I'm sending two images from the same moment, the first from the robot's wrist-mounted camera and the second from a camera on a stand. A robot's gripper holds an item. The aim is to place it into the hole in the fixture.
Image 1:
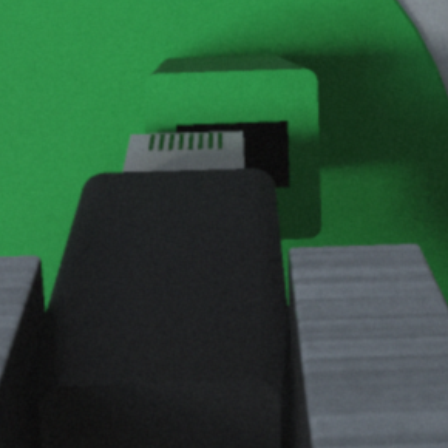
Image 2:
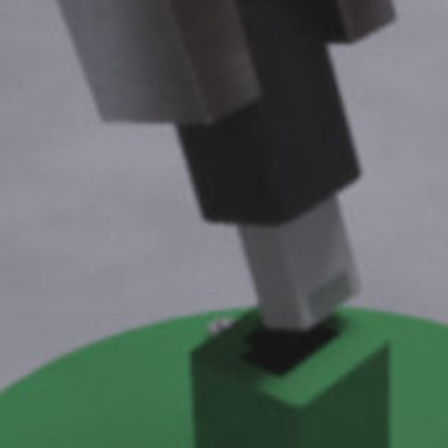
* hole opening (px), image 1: x=233, y=156
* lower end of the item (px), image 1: x=187, y=160
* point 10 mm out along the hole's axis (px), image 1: x=236, y=170
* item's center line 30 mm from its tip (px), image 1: x=171, y=354
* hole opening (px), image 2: x=290, y=345
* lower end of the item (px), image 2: x=314, y=310
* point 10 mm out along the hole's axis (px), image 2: x=288, y=279
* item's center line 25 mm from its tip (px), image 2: x=262, y=124
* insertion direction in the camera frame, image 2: [-0.06, 0.81, 0.58]
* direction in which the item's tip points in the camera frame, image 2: [0.20, 0.90, 0.39]
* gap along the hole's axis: 2.9 mm
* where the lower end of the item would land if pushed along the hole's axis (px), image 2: x=315, y=328
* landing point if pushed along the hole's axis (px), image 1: x=188, y=156
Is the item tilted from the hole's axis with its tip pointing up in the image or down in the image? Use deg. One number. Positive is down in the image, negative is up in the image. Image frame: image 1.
-19
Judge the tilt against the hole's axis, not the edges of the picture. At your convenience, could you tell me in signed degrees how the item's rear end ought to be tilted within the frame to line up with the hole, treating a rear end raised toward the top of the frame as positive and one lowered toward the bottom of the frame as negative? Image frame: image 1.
+19°
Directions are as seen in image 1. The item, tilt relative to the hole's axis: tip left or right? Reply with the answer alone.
right
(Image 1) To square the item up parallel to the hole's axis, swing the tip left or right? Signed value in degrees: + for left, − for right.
+2
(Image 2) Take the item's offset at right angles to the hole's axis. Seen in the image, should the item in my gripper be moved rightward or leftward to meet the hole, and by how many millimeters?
Leftward, 3.2 mm
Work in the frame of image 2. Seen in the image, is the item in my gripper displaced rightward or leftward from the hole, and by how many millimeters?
Rightward, 3.2 mm
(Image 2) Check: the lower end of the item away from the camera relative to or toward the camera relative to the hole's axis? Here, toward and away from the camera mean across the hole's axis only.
away
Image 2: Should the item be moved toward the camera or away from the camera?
toward the camera
